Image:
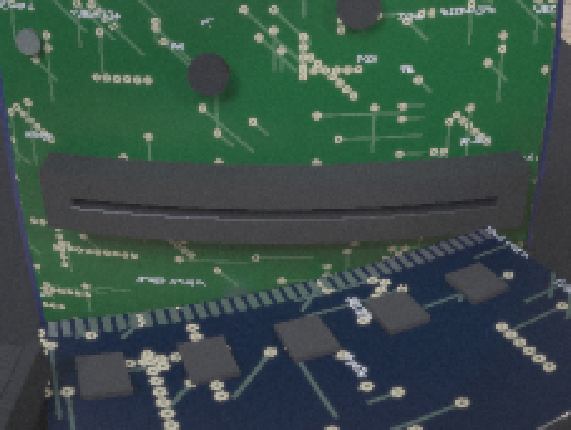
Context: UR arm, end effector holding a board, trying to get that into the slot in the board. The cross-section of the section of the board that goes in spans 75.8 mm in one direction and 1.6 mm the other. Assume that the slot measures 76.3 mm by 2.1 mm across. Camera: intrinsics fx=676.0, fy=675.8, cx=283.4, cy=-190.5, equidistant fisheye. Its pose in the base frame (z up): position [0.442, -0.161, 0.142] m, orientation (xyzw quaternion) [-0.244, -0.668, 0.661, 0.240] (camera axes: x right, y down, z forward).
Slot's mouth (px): (284, 215)
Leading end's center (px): (284, 289)
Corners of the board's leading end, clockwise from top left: (49, 320), (479, 228), (478, 235), (51, 328)
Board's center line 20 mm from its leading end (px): (336, 365)
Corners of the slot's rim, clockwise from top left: (77, 199), (492, 198), (490, 207), (78, 208)
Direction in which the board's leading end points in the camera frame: [-0.34, 0.05, 0.94]
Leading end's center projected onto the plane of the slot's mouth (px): (284, 231)
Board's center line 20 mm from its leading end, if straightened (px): (285, 378)

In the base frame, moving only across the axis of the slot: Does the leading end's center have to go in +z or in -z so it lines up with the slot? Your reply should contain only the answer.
+z

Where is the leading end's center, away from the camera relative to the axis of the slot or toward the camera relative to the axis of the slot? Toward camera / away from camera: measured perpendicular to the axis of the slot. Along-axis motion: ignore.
Away

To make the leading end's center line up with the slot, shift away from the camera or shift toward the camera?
Toward

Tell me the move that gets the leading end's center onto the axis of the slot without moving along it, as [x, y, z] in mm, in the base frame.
[-0.1, 0.1, 3.7]

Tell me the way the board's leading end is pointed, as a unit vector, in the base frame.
[-0.34, -0.94, -0.06]

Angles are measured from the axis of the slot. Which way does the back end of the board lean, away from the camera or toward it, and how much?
Toward the camera, 4 degrees.

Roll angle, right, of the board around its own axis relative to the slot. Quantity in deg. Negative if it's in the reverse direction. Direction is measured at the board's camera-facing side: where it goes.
-1

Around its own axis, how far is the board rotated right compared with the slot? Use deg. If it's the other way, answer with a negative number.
-1
